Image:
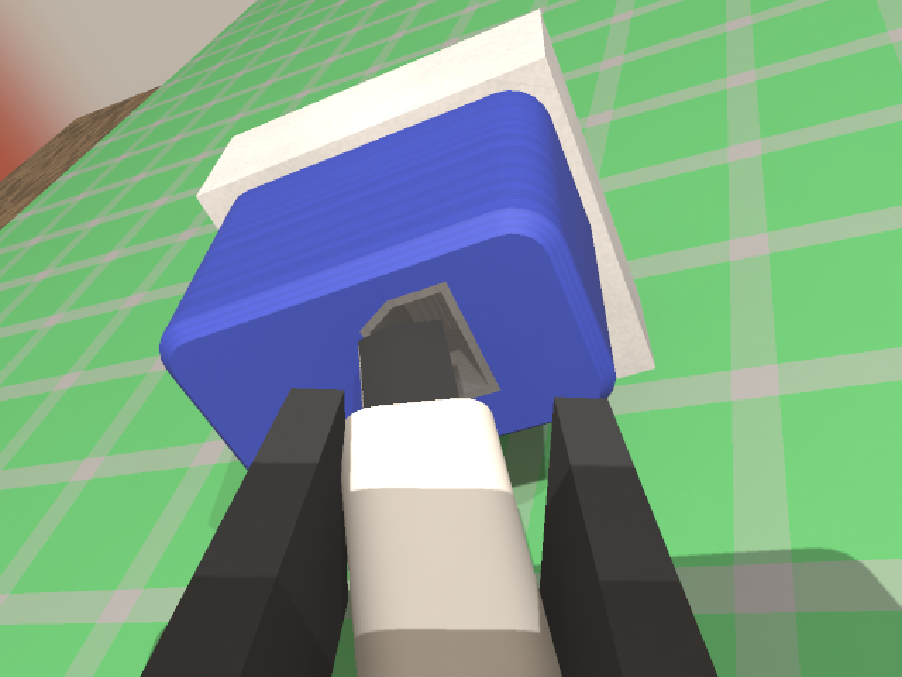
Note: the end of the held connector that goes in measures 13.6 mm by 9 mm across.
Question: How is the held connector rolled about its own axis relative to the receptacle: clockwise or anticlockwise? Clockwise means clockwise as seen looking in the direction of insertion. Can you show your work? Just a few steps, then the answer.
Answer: Across its tip, its midline runs from [360, 371] to [440, 363]
Matched to the receptacle, that would run from [364, 382] to [436, 351]
So it's rolled about 24° clockwise
=> clockwise
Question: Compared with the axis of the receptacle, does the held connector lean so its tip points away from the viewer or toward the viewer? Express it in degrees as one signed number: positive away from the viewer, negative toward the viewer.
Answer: -4
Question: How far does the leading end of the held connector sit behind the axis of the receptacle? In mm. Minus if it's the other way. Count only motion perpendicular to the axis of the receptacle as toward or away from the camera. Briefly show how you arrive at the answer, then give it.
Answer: Tip at [400, 367], receptacle at [427, 353]
Gap along the axis ≈ 1.6 mm
Pushed straight in, it lands at [401, 358]
Its miss has a component of 8.5 px away from the viewer
Scale that way ≈ 6.92 px/mm
Offset = 8.5 / 6.92 = 1.2 mm
=> 1.2
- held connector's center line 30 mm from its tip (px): [440, 611]
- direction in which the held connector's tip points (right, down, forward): [-0.16, -0.68, 0.72]
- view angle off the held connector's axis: 45 degrees
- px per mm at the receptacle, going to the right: 8.9
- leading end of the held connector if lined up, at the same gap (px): [426, 362]
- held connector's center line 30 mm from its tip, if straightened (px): [365, 595]
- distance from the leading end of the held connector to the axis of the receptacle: 3.0 mm
